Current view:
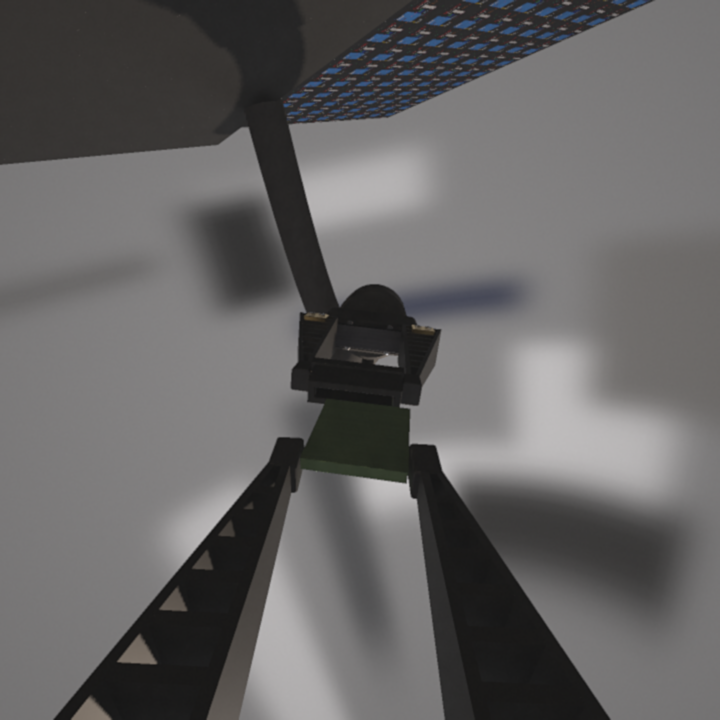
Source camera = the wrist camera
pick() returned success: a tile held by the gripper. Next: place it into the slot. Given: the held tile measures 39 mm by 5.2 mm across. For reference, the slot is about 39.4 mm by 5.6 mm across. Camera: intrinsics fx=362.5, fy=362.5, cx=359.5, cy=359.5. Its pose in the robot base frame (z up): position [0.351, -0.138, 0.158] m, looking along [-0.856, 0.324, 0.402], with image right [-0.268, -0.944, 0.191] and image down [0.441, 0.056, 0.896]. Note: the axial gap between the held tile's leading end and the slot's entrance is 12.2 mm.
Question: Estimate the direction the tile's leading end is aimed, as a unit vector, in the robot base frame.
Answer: [-0.99, 0.13, 0.02]
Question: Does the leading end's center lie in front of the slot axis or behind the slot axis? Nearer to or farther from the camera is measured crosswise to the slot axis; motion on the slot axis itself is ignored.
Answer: In front
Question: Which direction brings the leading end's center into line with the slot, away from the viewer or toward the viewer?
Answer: Away
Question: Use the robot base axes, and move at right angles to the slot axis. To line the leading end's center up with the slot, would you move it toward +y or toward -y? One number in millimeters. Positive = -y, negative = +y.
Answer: -7.3
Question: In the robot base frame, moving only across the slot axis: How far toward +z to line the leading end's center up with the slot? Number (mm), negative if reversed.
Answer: 0.2
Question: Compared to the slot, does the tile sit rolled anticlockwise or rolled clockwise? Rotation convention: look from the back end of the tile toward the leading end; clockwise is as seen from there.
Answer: Anticlockwise
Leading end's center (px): [367, 408]
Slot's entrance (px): [354, 397]
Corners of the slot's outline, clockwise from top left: [314, 387], [394, 396], [392, 406], [314, 397]
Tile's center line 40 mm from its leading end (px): [353, 466]
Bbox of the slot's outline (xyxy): [314, 387, 394, 406]
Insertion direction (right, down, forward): [0.06, -0.42, 0.91]
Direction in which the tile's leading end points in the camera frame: [0.15, -0.41, 0.90]
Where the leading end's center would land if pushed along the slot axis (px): [368, 394]
